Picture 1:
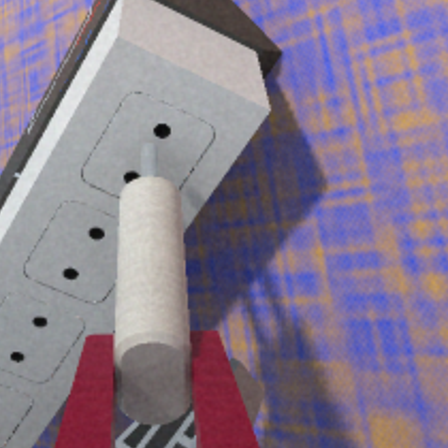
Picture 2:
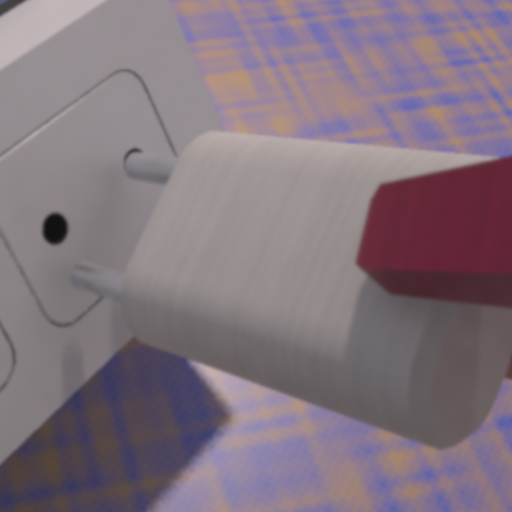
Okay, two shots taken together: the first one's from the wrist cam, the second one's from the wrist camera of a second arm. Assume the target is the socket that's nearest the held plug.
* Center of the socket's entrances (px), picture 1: (146, 154)
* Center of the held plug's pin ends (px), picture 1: (150, 172)
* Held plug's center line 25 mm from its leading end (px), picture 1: (151, 239)
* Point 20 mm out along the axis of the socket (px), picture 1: (144, 198)
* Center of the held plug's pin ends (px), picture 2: (106, 219)
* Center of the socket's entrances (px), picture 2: (96, 195)
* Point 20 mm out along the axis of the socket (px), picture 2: (185, 196)
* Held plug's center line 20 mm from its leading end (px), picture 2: (195, 239)
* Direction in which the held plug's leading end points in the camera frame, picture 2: [-0.62, -0.12, 0.78]
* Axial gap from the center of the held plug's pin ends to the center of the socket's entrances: 3.5 mm
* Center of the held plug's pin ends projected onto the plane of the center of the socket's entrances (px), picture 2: (92, 219)
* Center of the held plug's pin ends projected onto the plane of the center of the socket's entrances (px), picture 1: (150, 165)
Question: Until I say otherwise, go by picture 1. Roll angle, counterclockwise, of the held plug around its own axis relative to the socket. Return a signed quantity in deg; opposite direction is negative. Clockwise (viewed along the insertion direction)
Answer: 29.4
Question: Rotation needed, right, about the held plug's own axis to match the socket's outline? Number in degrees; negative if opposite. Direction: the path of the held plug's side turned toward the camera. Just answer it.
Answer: 29.4
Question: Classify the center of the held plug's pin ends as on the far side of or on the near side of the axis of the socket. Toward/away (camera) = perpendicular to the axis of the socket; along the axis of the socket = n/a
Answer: Far side
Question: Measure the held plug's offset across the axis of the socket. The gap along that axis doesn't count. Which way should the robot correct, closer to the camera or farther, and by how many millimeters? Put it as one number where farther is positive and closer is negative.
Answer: -3.6 mm
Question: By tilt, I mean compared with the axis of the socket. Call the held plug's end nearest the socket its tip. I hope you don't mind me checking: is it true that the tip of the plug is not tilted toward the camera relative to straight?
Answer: No
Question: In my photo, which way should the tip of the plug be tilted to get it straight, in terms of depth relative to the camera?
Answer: Away from the camera
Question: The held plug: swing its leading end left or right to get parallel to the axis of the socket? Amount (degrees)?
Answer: 2.2° right
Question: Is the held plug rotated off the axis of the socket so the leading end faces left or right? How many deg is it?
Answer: 2.2° left
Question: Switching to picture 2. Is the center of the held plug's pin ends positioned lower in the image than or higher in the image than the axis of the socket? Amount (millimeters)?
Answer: 3.8 mm lower
